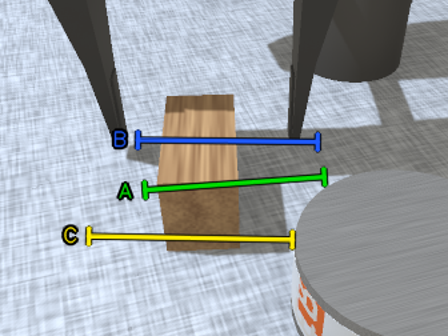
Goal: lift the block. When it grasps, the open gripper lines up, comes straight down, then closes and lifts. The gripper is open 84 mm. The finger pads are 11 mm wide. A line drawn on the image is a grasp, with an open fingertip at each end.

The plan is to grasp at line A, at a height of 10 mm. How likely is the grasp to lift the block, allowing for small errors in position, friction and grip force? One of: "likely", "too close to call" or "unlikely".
likely
